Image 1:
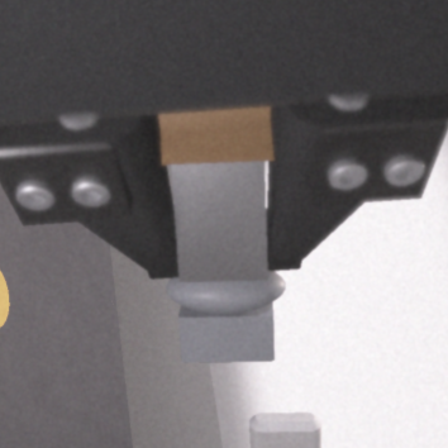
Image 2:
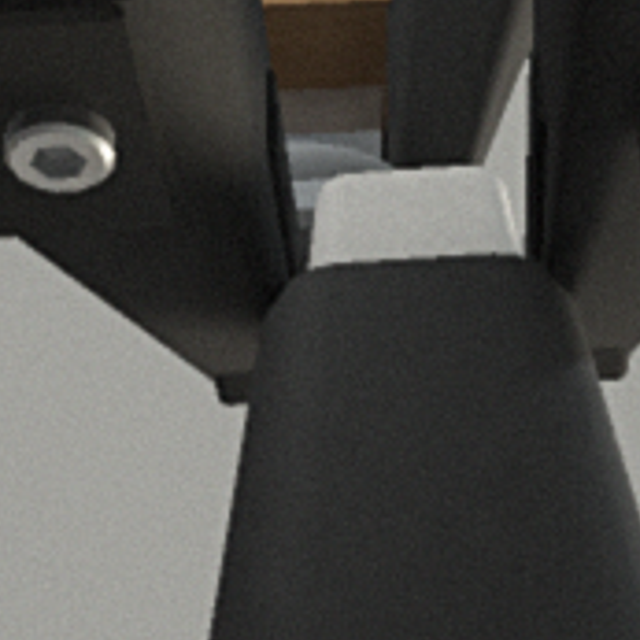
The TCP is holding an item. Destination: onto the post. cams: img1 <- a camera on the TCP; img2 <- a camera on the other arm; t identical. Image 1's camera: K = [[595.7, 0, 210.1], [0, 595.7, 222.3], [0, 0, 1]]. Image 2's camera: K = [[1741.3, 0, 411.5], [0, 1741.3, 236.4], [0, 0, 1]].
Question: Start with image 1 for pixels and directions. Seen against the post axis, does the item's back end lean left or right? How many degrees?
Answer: 0.9° right
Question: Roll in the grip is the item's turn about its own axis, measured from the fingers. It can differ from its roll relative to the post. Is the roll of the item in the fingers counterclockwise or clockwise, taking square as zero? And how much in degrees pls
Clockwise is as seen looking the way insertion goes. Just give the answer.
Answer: 3.4° clockwise
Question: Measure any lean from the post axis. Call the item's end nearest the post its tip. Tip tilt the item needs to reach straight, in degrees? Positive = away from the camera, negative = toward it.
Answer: +4.0°
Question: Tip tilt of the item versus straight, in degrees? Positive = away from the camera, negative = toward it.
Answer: -4.0°
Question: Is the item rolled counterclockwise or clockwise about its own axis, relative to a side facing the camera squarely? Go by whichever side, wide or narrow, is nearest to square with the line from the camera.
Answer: Clockwise
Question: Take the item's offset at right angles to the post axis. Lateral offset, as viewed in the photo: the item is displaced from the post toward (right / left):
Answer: Left
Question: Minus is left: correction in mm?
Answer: 12.1 mm
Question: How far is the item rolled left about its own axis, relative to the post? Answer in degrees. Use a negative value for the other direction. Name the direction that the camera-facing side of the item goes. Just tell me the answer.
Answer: -1.2
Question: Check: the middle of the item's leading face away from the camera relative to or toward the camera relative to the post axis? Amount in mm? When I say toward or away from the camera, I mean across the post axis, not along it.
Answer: 9.7 mm away
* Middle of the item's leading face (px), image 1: (228, 350)
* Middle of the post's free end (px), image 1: (285, 416)
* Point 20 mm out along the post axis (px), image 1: (282, 339)
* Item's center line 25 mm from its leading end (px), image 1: (223, 249)
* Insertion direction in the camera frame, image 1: [0.07, 0.93, 0.36]
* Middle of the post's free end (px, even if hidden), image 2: (410, 199)
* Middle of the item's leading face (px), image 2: (282, 266)
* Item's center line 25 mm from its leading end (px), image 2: (298, 203)
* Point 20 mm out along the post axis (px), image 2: (406, 136)
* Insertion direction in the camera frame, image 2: [0.02, 0.32, -0.95]
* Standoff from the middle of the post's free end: 11.4 mm
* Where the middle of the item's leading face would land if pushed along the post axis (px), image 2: (275, 310)
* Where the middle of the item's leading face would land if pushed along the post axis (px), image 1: (231, 391)
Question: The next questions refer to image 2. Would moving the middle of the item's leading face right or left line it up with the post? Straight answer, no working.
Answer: Right
